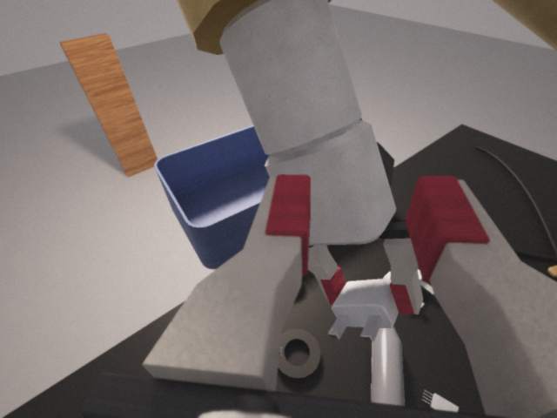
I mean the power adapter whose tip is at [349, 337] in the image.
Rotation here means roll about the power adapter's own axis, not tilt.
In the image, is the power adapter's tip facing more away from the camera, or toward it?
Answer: Toward
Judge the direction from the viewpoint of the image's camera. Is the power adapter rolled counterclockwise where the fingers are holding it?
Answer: Yes
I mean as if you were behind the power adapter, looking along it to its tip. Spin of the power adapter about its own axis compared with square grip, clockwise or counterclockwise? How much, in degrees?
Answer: Clockwise, 9°
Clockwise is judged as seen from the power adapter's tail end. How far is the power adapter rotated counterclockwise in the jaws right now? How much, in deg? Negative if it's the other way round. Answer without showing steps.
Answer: -9
